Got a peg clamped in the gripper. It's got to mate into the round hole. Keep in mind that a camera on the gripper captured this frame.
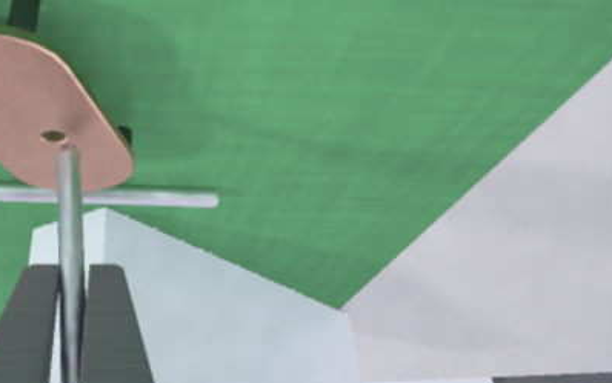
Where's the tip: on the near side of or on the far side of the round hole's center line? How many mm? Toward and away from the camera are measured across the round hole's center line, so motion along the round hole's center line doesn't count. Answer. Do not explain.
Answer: 0.5 mm to the near side

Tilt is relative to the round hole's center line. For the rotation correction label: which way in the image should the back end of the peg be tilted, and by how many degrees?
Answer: Left, 7°

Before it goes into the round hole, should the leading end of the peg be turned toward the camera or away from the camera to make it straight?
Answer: away

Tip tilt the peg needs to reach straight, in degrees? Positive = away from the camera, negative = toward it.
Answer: +6°

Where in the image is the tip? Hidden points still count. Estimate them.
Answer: x=68, y=144

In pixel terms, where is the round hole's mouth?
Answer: x=53, y=137

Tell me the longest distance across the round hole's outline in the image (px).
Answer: 25

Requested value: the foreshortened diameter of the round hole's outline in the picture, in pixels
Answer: 11

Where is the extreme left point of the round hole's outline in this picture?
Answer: x=41, y=136

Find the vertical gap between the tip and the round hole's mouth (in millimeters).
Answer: 1.4

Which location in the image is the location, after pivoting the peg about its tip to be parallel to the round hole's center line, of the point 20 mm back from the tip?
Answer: x=57, y=252

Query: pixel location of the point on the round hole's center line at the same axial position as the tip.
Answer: x=53, y=144

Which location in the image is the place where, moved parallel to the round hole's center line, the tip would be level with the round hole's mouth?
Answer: x=69, y=137
